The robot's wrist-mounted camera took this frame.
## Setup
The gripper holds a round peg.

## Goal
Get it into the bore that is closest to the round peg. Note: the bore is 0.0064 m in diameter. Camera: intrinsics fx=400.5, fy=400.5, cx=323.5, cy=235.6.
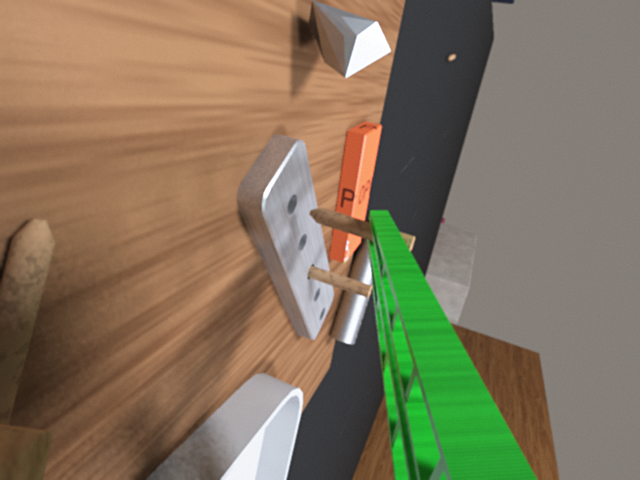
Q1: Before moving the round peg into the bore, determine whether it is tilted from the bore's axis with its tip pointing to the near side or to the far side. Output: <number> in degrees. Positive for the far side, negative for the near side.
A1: 1
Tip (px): (310, 212)
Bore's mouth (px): (292, 204)
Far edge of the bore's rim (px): (296, 205)
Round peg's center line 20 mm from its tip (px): (372, 232)
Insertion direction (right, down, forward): [-0.91, -0.28, 0.30]
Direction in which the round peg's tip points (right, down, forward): [-0.90, -0.31, 0.32]
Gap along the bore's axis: 6 mm
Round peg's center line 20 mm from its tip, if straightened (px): (373, 230)
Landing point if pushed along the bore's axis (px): (293, 207)
